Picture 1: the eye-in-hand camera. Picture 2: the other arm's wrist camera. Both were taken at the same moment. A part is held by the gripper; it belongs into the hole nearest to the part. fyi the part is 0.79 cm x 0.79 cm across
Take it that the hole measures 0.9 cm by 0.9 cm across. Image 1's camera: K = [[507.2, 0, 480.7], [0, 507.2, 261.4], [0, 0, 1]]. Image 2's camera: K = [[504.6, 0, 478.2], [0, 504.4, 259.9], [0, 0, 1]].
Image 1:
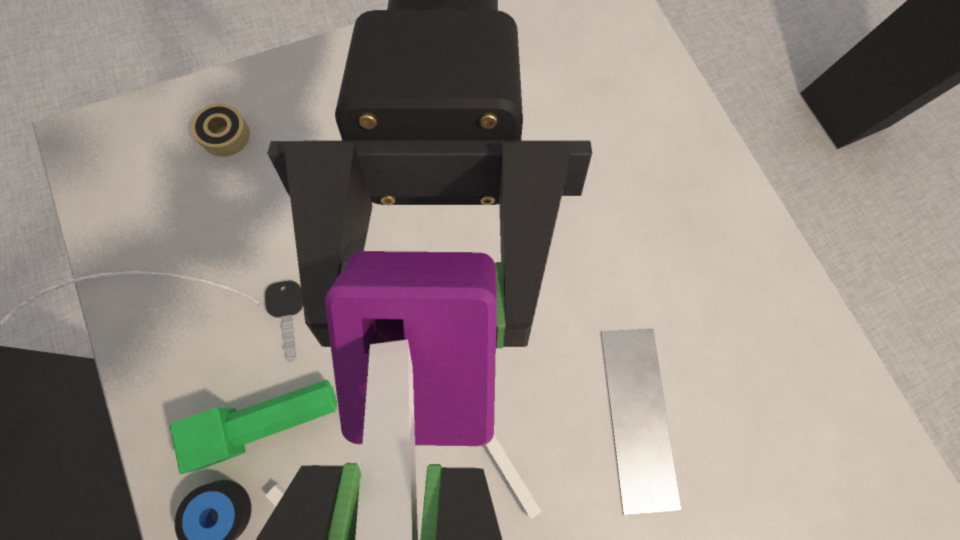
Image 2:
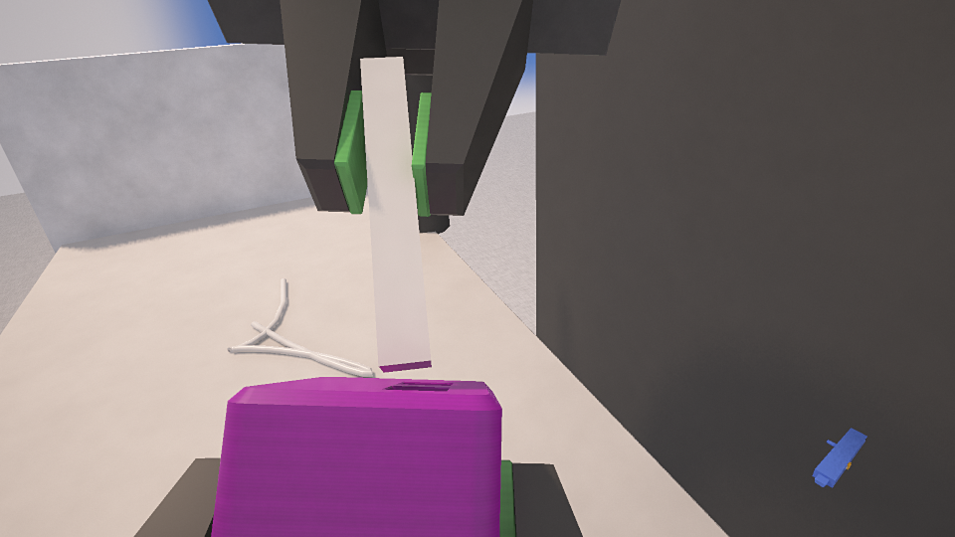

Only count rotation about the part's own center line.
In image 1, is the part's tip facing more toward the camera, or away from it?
Away
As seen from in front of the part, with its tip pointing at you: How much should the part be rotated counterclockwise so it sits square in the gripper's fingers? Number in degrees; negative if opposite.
+4
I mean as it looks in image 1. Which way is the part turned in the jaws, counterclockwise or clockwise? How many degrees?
Counterclockwise, 4°
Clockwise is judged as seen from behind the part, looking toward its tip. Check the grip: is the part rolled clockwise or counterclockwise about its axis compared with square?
Counterclockwise
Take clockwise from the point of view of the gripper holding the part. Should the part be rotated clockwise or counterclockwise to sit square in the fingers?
Clockwise
